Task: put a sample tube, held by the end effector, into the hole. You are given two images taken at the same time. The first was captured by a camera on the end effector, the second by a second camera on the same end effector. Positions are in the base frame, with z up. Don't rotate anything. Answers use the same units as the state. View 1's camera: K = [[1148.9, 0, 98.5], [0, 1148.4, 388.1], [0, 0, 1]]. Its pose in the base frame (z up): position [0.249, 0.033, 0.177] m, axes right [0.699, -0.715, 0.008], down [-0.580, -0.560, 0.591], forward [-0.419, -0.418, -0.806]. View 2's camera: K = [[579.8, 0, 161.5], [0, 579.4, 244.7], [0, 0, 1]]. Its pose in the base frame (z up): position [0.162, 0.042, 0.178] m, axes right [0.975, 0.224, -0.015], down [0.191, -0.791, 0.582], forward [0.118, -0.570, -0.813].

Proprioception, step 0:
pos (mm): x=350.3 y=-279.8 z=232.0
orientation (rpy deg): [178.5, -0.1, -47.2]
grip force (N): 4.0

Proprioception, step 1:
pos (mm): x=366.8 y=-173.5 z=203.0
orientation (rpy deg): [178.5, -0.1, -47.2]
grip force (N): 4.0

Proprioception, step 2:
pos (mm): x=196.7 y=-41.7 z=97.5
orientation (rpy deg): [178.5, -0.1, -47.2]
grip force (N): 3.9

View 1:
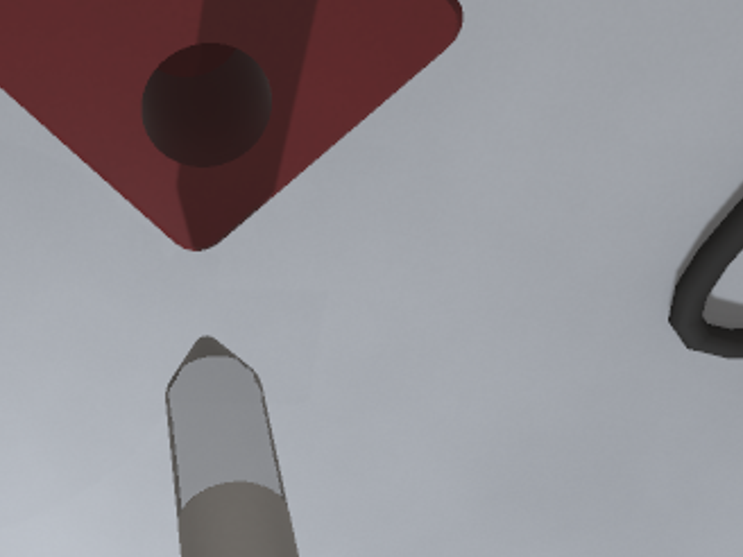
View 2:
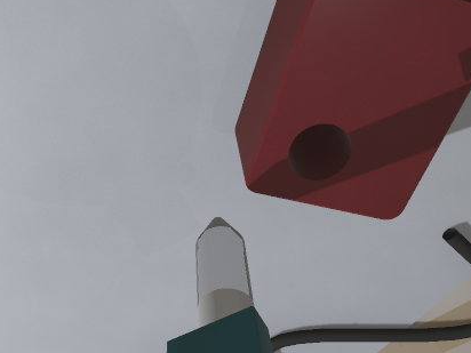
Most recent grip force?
3.9 N
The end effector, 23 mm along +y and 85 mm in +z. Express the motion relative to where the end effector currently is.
x=0.0 y=23.0 z=85.0
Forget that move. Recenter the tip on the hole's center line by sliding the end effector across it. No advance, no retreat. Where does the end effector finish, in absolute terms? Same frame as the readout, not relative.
x=219.1 y=-18.2 z=97.5
